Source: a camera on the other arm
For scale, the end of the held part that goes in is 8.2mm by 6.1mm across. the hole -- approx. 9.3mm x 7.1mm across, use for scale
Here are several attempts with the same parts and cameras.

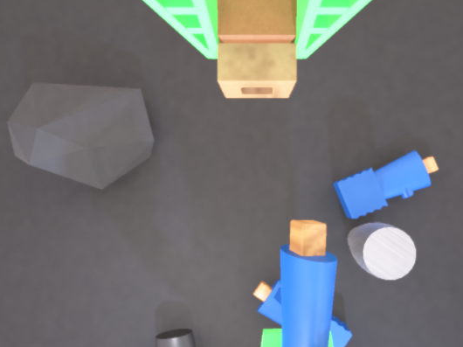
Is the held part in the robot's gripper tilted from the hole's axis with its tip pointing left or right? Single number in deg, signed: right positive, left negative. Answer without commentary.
2.0

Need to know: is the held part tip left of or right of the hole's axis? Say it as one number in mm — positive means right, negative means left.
11.9

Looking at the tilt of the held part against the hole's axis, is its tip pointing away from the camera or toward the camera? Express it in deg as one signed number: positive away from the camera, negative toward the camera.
2.5
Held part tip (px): (308, 221)
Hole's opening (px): (257, 91)
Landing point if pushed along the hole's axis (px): (308, 91)

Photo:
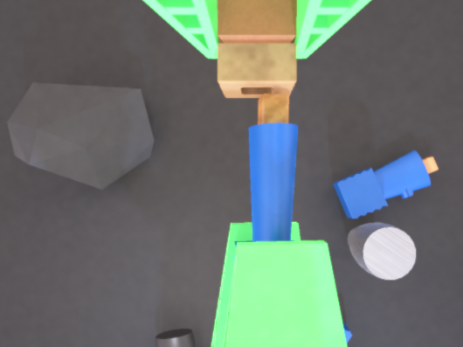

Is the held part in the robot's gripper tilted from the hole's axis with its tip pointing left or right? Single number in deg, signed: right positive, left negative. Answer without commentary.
0.7

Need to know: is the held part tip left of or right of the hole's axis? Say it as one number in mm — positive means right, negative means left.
3.7

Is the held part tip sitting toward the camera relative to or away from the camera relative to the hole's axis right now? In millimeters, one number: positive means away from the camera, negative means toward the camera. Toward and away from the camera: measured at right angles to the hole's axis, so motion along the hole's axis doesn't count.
-0.8

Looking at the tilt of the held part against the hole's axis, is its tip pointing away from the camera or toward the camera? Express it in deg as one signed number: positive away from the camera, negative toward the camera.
0.3
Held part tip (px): (273, 97)
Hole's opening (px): (257, 91)
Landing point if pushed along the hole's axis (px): (273, 90)

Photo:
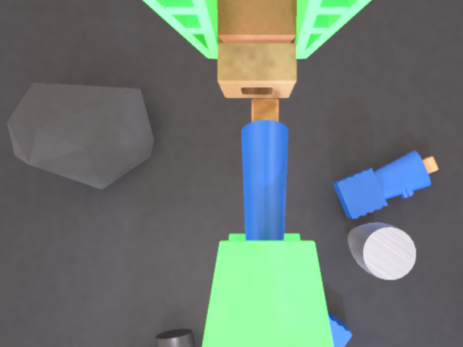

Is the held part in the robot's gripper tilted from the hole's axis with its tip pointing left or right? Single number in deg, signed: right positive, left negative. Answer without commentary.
0.1

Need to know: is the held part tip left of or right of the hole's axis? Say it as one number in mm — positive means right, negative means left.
1.8

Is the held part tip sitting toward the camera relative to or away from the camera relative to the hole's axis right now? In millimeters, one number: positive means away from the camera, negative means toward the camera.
1.4

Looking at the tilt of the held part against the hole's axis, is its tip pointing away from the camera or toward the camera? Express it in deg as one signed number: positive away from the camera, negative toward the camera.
9.8
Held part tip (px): (264, 103)
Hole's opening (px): (257, 91)
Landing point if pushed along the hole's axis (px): (264, 92)

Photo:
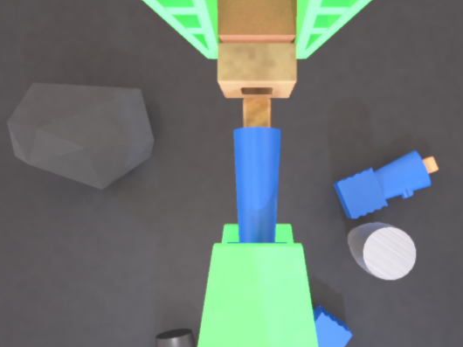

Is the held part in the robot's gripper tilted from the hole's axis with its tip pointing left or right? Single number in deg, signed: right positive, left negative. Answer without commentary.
0.0

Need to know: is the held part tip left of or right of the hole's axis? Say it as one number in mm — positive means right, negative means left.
0.0

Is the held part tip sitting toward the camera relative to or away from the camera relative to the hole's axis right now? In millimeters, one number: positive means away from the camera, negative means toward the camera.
0.0

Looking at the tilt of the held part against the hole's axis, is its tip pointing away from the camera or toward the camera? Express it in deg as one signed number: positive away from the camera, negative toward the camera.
0.0
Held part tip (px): (257, 100)
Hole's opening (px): (257, 91)
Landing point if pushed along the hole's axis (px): (257, 91)

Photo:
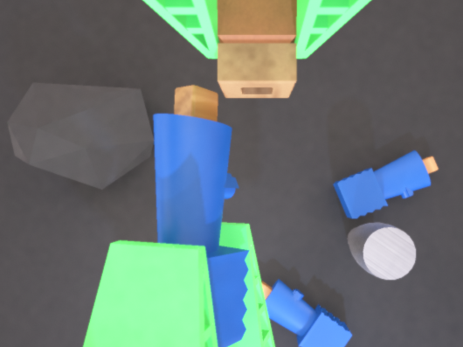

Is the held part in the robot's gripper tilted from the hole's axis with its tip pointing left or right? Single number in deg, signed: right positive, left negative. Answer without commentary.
2.5

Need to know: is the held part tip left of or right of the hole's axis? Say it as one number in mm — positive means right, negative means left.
-13.5

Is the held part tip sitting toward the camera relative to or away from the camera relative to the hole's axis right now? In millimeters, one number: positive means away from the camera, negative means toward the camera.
-3.0

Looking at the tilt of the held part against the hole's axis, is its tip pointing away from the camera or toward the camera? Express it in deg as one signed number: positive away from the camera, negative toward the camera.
3.4
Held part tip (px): (197, 90)
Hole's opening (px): (257, 91)
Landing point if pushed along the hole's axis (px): (197, 87)

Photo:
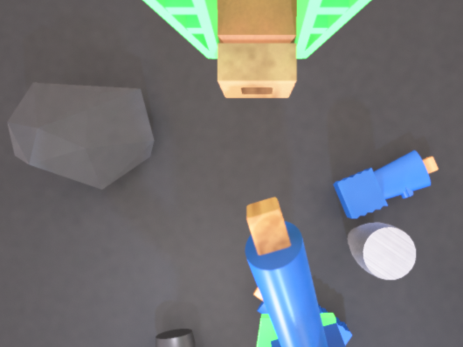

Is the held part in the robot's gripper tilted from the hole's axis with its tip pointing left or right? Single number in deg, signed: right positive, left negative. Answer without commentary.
-16.6

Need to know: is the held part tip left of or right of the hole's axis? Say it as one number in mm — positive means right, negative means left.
1.0

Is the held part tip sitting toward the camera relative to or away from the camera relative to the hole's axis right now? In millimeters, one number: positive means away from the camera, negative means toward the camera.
-20.2

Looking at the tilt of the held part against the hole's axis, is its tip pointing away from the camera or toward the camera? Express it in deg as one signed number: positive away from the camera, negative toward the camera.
-11.7
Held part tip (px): (262, 207)
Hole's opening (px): (257, 91)
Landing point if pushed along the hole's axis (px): (262, 69)

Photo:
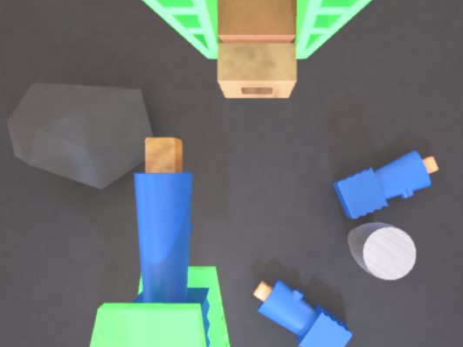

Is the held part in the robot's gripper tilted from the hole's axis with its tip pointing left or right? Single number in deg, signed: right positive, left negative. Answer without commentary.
-0.2

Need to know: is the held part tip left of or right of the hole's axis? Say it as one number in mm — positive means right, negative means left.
-20.3

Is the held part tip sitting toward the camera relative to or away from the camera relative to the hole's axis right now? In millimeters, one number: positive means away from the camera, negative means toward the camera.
-6.0

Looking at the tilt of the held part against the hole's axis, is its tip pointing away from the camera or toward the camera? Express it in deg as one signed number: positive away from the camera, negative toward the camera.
0.1
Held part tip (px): (164, 139)
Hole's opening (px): (257, 91)
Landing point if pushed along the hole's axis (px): (163, 83)

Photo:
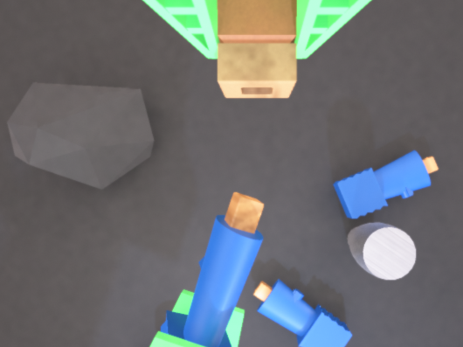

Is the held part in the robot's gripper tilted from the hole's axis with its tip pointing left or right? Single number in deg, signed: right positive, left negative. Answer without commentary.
19.0

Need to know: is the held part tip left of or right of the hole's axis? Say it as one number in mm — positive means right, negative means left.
-1.9

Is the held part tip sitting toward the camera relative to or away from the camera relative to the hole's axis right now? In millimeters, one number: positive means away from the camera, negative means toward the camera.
0.2

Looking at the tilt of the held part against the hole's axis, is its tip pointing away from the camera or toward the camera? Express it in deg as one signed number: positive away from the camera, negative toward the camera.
0.4
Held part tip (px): (248, 197)
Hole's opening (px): (257, 91)
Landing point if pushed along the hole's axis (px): (248, 91)
